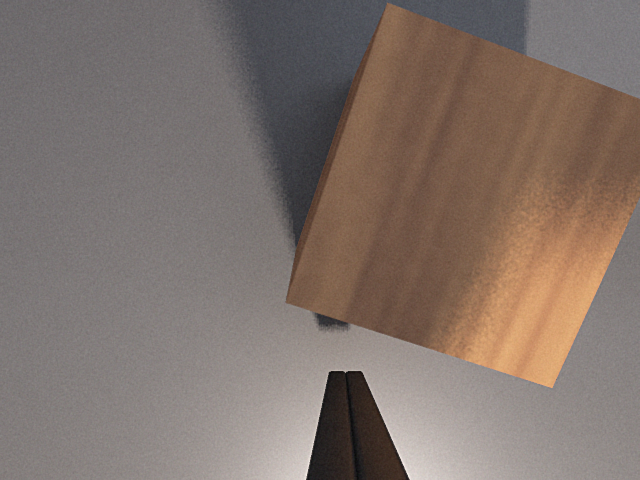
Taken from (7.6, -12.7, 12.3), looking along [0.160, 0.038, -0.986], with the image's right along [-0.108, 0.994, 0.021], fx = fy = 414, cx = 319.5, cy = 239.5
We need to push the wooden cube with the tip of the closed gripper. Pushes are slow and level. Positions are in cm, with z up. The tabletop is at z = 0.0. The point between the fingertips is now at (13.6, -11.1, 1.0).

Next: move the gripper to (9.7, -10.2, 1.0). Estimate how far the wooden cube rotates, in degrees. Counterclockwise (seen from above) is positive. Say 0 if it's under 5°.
0

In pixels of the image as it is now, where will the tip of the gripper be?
(394, 256)

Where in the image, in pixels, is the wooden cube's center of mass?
(432, 200)

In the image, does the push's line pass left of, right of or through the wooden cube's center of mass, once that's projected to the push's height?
Through it

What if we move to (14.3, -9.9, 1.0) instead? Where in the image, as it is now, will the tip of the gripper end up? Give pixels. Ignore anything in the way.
(381, 408)

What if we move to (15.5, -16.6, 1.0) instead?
(153, 425)
